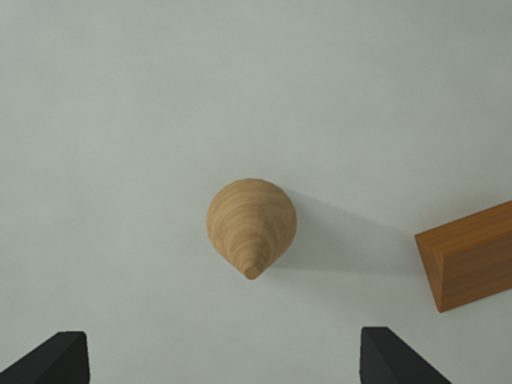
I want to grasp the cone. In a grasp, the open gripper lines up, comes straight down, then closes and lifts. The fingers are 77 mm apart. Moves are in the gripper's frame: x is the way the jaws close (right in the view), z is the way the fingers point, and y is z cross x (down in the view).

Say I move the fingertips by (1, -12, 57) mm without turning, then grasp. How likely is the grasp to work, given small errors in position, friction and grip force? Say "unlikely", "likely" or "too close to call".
likely

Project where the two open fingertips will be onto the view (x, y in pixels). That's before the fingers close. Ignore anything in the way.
(144, 250) and (324, 247)

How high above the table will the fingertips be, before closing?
50 mm
